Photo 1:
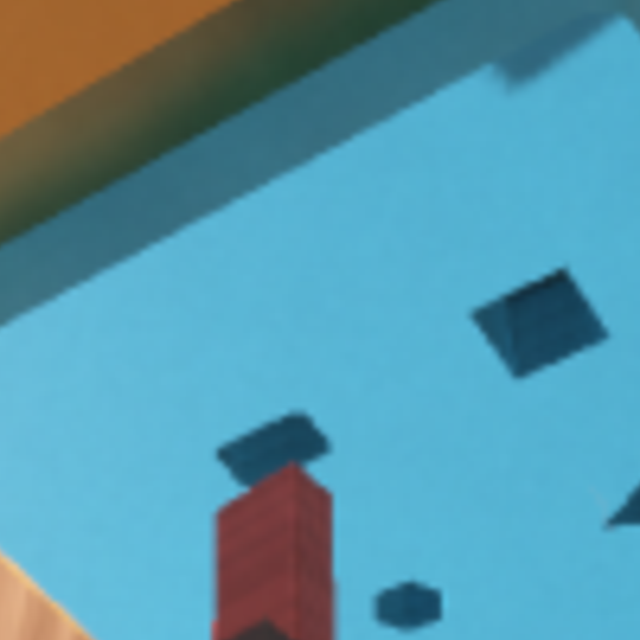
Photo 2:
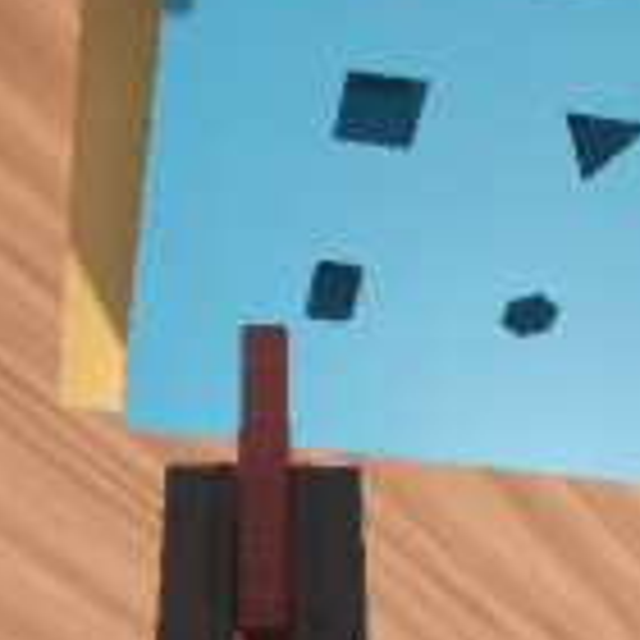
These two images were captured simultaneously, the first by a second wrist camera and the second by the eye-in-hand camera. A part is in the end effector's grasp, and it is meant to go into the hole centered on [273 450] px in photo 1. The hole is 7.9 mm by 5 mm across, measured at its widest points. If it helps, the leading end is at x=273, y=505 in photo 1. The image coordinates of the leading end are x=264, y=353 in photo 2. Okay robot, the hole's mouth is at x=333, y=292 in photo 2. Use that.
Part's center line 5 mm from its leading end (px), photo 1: x=273, y=561
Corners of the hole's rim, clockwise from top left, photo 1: x=210, y=451, x=301, y=407, x=336, y=450, x=246, y=491
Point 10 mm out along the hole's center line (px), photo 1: x=274, y=550
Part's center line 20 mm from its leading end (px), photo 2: x=263, y=525
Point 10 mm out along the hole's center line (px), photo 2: x=336, y=363
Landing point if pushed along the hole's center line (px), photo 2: x=265, y=247
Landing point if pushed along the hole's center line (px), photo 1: x=271, y=355
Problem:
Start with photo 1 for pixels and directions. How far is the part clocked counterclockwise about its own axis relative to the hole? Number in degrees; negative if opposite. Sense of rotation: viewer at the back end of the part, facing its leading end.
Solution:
8
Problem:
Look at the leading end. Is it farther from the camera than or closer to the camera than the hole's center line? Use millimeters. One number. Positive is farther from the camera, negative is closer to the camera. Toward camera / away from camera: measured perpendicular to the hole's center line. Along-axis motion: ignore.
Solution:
-9
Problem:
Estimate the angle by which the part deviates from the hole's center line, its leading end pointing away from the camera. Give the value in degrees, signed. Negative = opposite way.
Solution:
0
